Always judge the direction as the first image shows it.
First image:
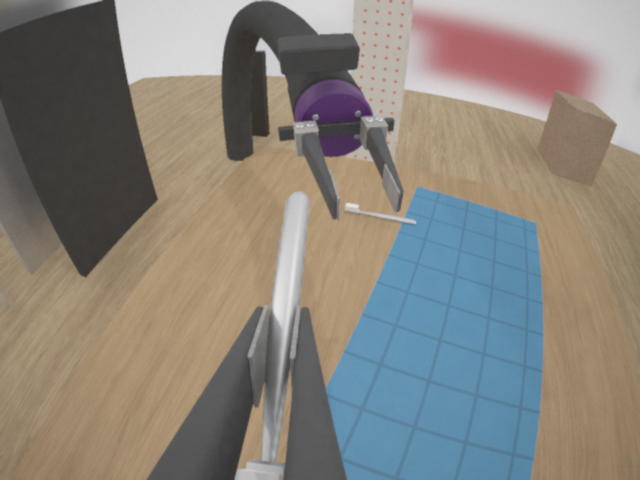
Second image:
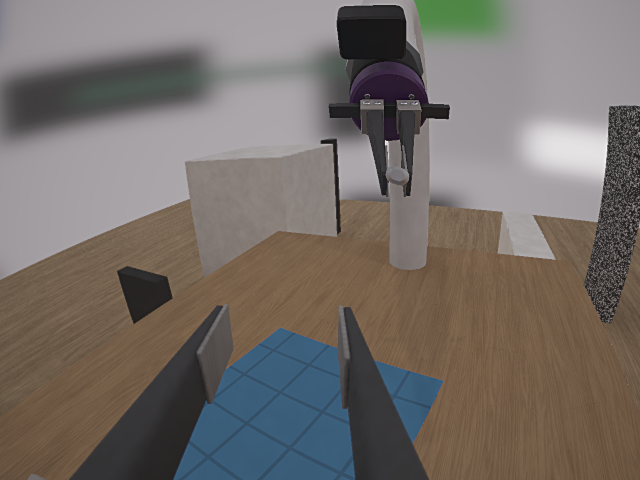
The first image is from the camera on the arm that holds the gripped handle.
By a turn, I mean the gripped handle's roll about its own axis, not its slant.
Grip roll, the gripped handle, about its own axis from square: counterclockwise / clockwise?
Counterclockwise

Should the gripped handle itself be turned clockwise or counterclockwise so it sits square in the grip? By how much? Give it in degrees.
Clockwise, 17.3 degrees
